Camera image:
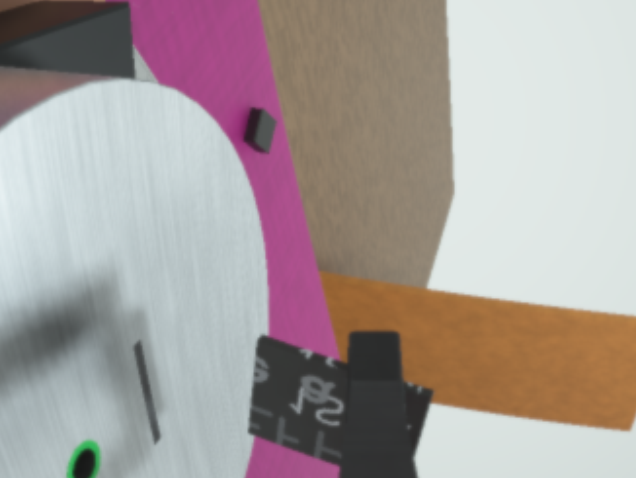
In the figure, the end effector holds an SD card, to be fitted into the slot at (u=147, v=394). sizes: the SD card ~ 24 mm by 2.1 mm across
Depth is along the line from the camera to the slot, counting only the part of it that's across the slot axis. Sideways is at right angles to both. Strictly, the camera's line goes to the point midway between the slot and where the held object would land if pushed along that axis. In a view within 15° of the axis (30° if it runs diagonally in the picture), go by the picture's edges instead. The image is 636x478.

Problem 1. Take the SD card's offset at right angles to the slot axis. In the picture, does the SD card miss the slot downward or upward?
It misses upward in the picture.

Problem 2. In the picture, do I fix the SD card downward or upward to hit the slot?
Fix it downward in the picture.

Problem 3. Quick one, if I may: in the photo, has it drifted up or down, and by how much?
Up, 7.0 mm

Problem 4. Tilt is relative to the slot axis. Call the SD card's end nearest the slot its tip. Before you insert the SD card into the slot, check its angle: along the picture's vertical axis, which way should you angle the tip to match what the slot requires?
Down

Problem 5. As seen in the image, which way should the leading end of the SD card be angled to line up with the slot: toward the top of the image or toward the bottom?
bottom

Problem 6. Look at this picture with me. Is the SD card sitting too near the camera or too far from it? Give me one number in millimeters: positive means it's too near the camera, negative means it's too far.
-7.0 mm

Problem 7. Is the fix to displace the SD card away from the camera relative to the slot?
No

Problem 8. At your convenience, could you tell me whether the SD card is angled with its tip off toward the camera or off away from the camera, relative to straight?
Toward

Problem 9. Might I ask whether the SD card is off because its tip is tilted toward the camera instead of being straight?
Yes
